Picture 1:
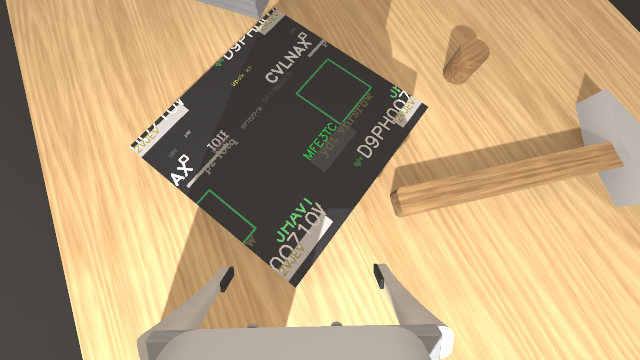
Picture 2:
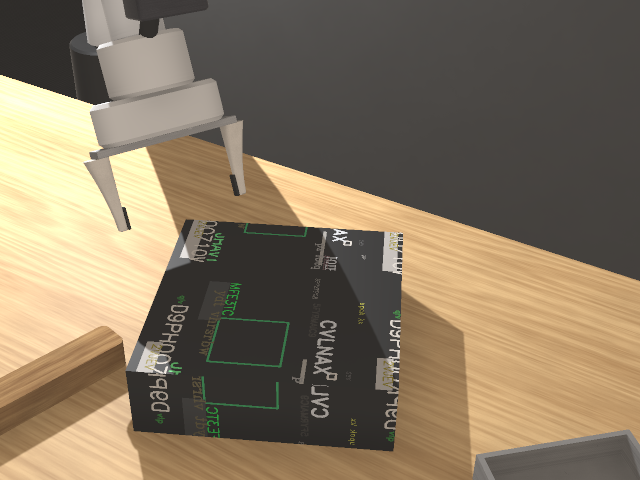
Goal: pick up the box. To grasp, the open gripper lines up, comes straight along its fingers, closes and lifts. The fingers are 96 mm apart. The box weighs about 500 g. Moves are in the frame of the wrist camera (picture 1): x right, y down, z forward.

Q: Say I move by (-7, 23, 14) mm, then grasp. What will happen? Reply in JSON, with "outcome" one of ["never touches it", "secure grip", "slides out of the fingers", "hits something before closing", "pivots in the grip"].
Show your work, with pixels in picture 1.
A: Open fingertips: (231, 294) and (359, 291)
Their height above the table: 56 mm
Way in: clear.
Between the pads: nothing. They close 3 mm short of it.
Answer: {"outcome": "never touches it"}
